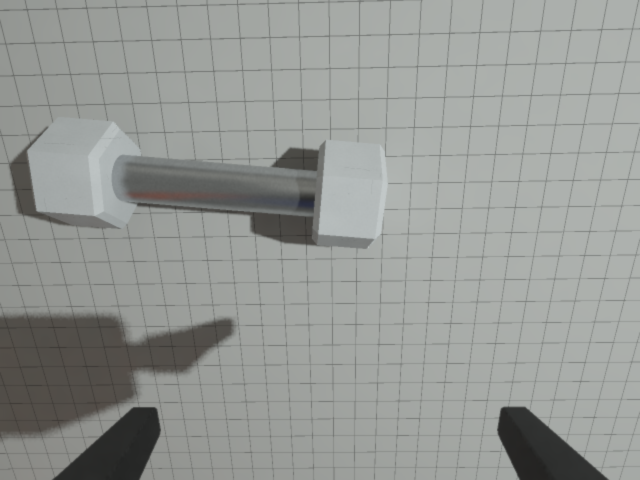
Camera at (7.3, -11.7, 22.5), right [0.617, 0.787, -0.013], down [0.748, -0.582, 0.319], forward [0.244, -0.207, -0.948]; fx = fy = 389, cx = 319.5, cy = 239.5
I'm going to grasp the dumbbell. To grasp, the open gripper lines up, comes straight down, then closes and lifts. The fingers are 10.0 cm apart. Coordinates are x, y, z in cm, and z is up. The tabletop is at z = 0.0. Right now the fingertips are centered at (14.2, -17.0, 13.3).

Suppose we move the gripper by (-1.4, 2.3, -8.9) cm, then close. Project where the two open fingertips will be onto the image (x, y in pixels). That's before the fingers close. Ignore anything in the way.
(244, 241) and (448, 239)

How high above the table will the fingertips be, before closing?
4.4 cm

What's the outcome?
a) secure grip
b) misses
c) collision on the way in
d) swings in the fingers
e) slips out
e

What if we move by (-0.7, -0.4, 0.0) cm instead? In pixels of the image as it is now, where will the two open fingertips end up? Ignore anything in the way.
(133, 411) and (475, 410)
